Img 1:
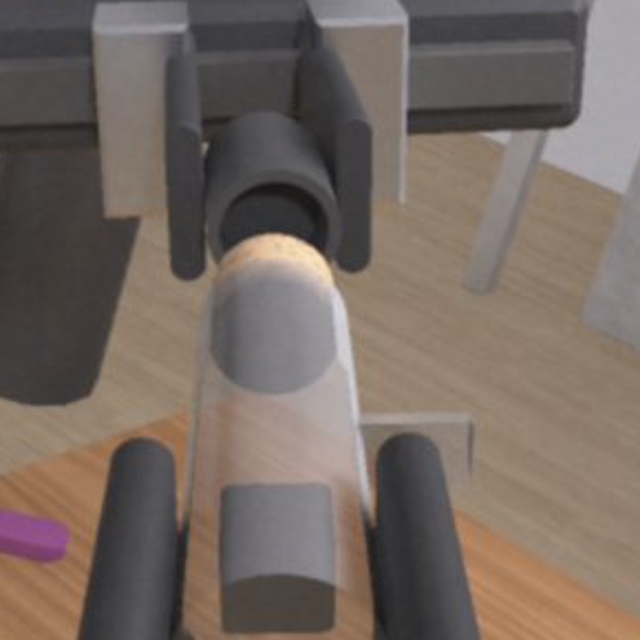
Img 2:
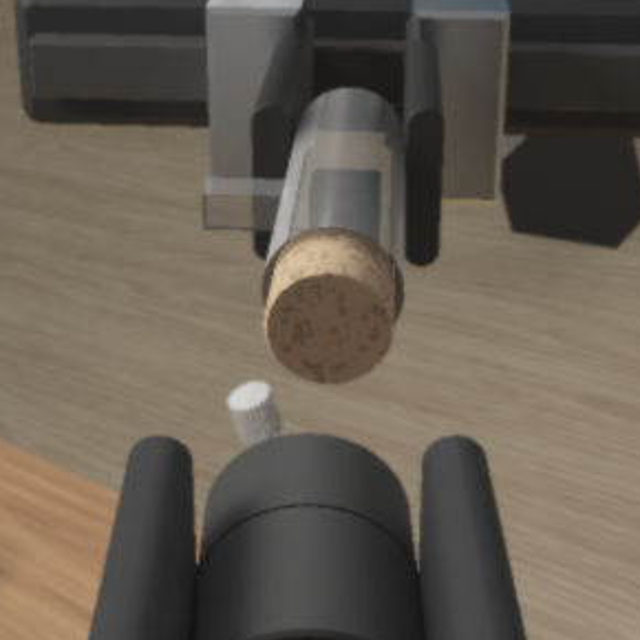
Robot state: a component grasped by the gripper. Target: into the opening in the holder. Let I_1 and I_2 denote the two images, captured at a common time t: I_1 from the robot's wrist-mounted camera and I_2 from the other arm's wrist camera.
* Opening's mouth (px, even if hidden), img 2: [307, 520]
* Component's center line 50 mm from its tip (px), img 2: [348, 160]
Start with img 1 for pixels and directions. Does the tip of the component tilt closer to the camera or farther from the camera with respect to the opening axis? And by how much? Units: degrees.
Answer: 0.0 deg
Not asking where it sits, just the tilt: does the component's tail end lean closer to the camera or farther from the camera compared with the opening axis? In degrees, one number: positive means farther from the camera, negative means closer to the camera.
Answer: 0.0
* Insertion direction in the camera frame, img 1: [-0.09, -0.35, 0.93]
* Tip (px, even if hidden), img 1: [272, 287]
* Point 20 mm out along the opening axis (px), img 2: [307, 398]
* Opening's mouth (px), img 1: [274, 232]
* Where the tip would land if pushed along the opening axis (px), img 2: [332, 475]
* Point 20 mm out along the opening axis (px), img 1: [287, 300]
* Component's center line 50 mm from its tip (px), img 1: [277, 581]
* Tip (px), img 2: [328, 330]
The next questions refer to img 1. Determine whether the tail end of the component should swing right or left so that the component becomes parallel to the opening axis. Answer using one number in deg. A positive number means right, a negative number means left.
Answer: 4.1
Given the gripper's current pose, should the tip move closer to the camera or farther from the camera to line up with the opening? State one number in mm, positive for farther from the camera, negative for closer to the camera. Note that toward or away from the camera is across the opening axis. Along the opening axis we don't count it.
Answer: 5.1
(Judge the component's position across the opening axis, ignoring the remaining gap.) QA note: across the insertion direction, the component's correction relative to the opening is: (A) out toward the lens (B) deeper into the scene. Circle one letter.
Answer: B
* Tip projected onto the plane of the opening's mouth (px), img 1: [257, 200]
